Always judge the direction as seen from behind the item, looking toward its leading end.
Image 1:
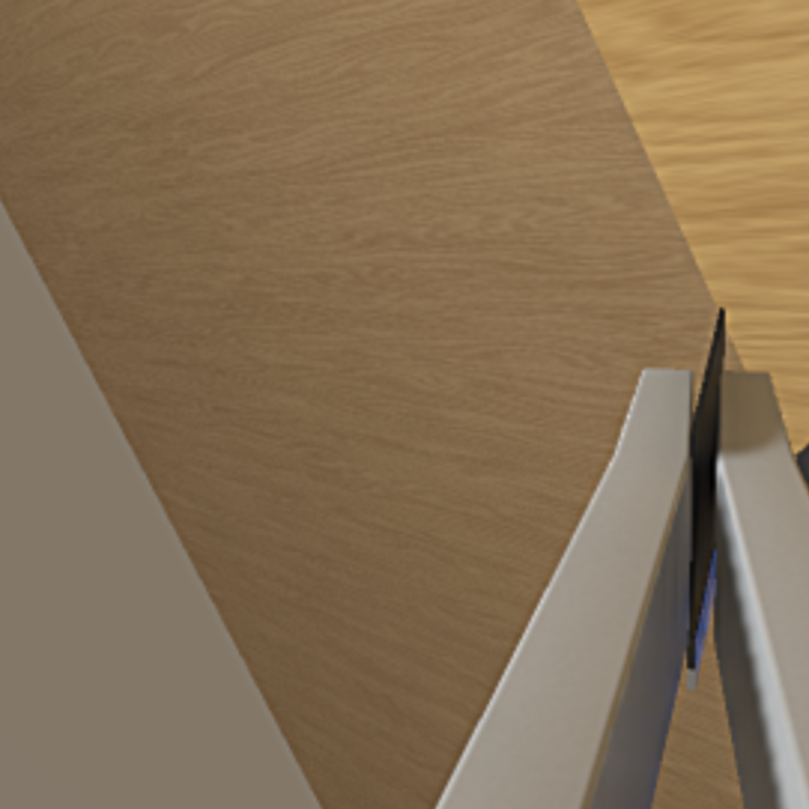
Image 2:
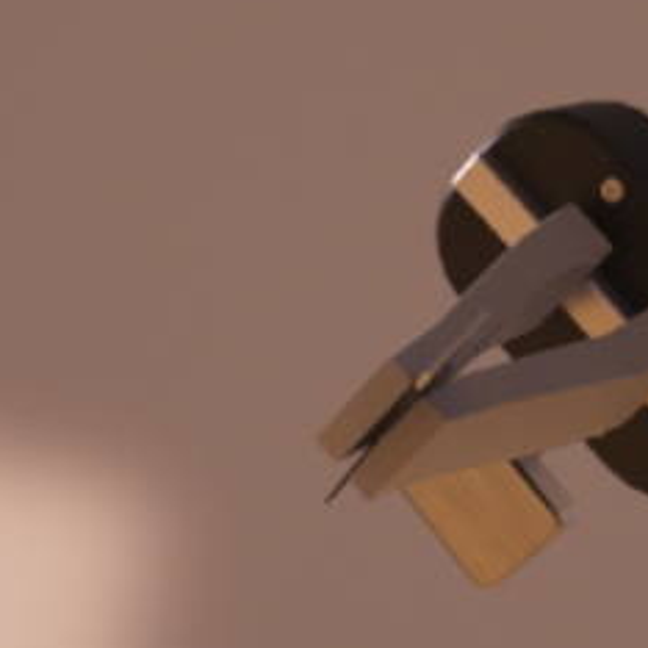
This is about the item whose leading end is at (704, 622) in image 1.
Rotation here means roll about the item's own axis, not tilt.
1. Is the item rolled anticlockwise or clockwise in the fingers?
clockwise
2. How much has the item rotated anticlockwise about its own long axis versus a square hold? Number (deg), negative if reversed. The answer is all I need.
-10
